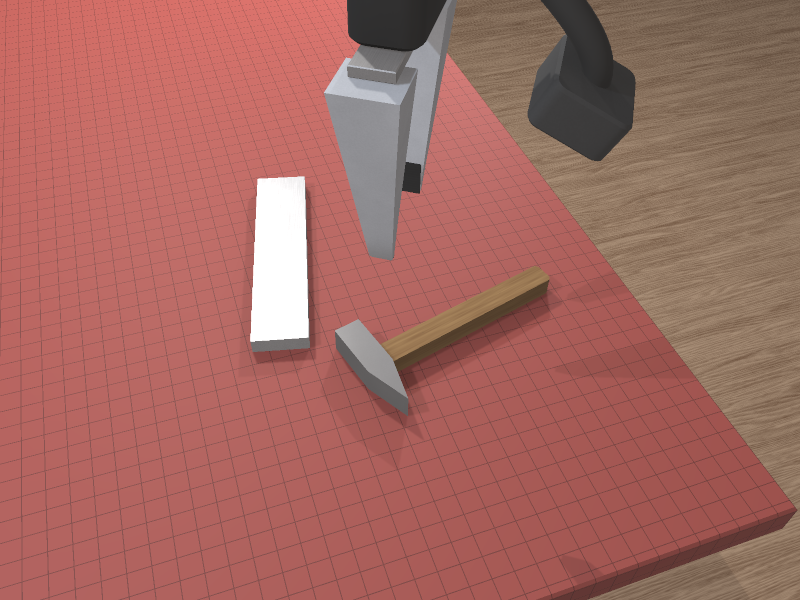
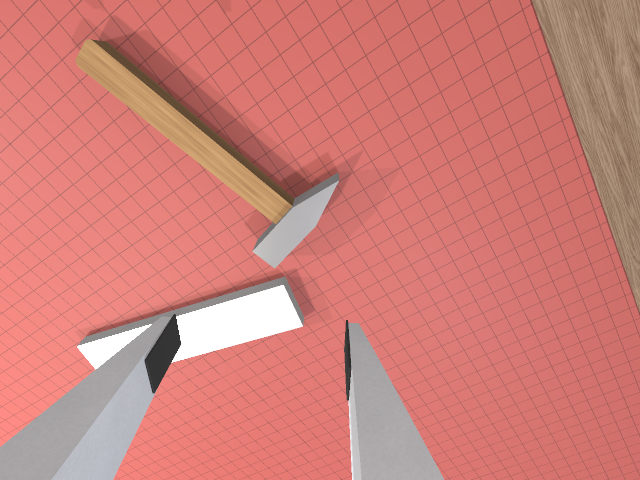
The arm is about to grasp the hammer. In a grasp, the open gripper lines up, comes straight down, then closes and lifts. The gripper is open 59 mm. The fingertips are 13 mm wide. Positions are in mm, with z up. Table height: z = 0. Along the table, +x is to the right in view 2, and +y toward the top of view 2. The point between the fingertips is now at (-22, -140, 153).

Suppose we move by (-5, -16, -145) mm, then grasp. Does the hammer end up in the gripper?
Yes.

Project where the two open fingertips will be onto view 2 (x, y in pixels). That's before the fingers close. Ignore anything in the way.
(251, 218) and (331, 220)

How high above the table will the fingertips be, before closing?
8 mm
